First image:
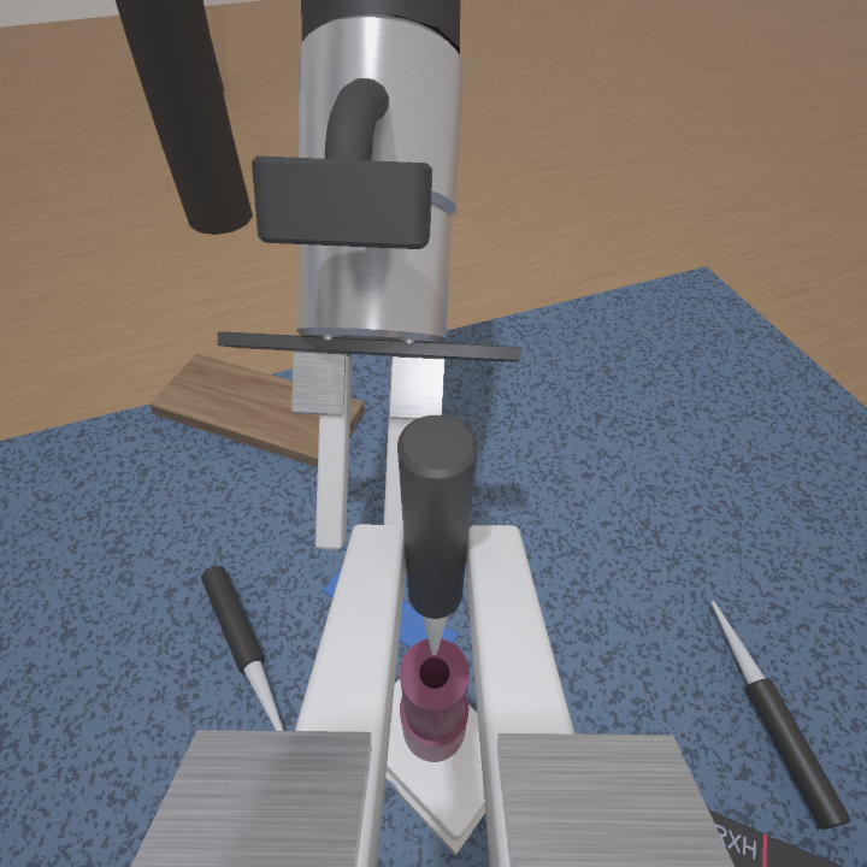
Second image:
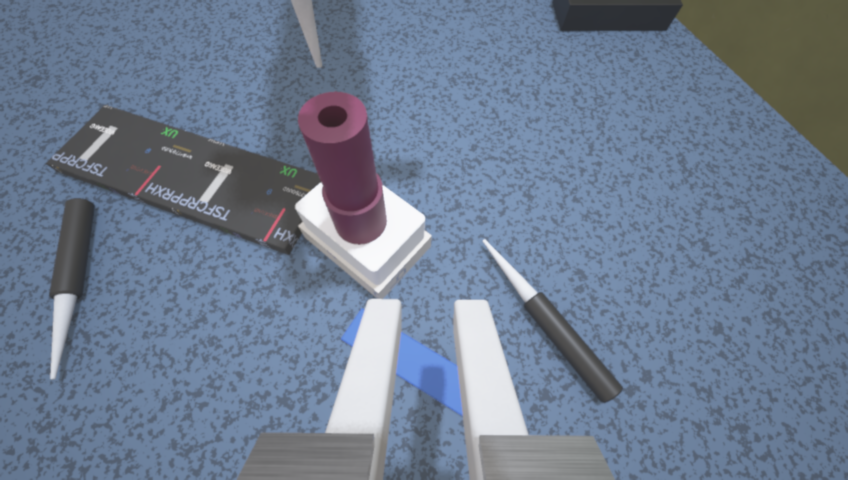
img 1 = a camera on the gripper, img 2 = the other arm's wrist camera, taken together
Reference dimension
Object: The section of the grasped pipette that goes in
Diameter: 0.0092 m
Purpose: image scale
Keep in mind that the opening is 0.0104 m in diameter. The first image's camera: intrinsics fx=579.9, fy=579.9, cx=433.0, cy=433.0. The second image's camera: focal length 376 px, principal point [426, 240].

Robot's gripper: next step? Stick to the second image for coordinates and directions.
It's lined up and straight, so guide it straight in.
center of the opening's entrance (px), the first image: [434, 672]
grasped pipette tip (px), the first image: [434, 652]
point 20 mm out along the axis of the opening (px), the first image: [434, 652]
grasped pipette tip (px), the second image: [319, 65]
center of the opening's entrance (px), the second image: [332, 116]
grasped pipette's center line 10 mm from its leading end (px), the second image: [310, 34]
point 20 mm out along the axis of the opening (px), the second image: [319, 68]
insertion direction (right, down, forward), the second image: [-0.02, 0.44, 0.90]
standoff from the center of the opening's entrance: 20.9 mm
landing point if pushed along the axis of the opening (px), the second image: [332, 116]
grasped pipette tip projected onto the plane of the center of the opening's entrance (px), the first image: [434, 672]
